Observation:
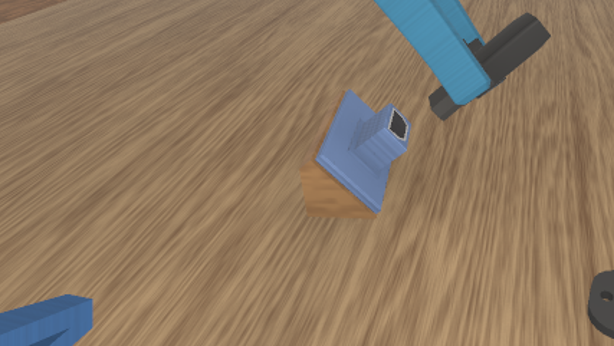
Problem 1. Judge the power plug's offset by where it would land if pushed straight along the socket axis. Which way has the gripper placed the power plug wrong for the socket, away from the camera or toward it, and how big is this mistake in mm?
Toward the camera, 3.1 mm.
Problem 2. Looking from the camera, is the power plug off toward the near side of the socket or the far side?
Near side
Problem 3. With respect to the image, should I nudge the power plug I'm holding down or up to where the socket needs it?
up
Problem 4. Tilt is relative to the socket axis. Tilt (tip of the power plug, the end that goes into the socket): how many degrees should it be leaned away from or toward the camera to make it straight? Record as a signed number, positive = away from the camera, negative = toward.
11°
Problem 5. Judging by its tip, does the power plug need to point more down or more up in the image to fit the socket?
up
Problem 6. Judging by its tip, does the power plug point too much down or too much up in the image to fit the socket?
down
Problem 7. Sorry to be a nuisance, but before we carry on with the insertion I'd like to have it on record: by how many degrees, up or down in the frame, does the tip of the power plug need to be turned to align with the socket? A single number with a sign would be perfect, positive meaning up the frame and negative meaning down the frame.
+4°
